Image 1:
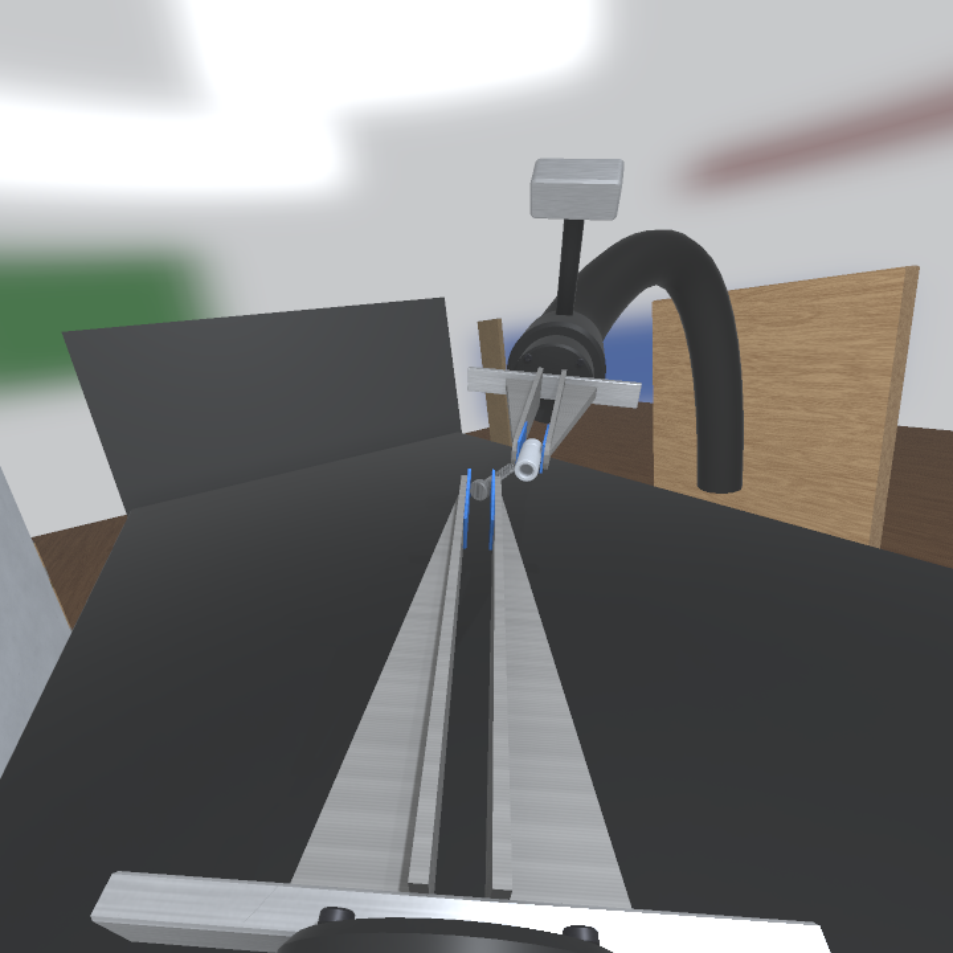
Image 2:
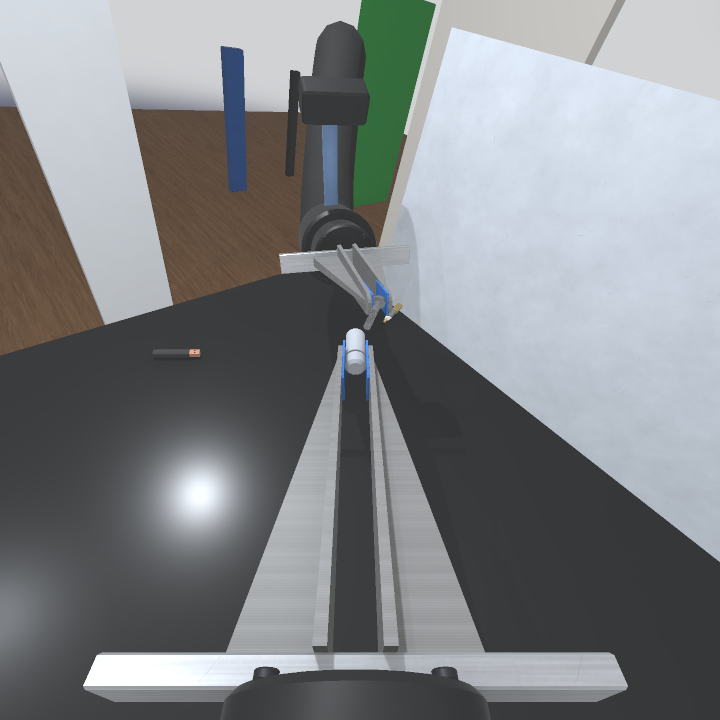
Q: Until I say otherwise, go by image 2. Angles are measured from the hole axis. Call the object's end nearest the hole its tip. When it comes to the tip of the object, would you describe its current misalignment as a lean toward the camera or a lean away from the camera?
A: Away
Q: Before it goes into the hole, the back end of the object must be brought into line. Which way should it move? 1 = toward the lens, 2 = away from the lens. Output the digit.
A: 2
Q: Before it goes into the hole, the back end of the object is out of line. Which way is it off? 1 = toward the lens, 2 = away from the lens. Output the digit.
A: 1
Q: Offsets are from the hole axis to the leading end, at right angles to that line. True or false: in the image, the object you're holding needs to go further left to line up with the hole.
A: True
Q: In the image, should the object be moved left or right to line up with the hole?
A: Left
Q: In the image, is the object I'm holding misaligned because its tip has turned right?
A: No
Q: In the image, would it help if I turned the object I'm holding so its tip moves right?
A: Yes
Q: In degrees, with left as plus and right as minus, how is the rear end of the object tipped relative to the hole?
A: -17°
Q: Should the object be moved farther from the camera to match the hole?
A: Yes
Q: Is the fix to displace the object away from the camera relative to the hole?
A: Yes
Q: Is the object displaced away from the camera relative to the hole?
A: No
